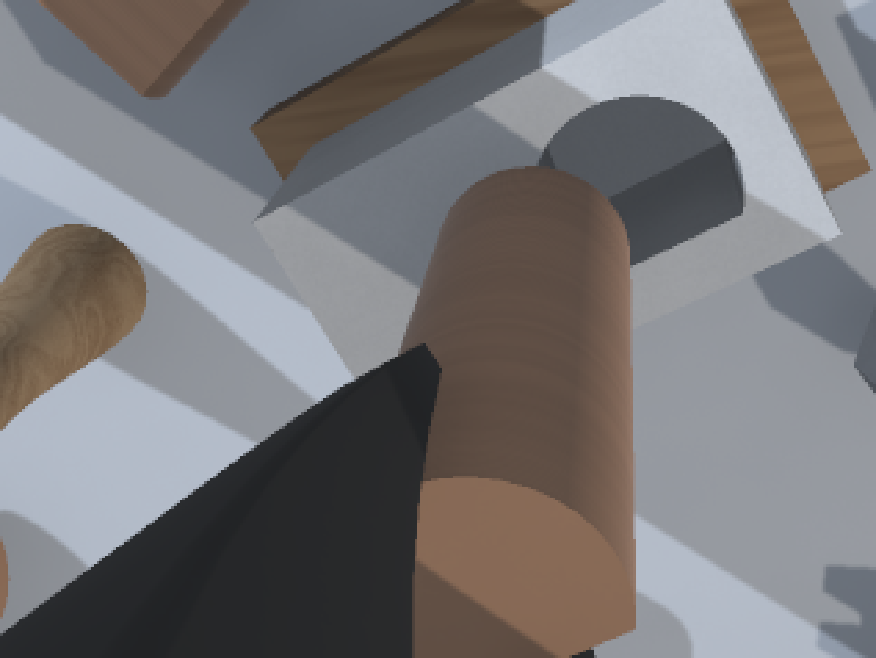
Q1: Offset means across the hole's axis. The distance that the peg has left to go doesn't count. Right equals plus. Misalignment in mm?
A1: -14.8 mm

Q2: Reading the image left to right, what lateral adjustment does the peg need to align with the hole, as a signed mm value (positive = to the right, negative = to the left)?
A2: +14.8 mm

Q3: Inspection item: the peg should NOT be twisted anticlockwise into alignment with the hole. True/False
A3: True

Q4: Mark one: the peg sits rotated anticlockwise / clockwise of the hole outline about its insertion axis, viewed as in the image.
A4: anticlockwise

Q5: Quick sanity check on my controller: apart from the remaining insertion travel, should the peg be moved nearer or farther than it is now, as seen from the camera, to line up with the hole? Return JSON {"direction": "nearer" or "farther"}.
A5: {"direction": "nearer"}

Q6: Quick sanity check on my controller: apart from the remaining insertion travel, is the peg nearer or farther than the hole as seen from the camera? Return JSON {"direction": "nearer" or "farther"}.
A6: {"direction": "farther"}

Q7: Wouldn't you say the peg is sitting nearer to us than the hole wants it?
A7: No
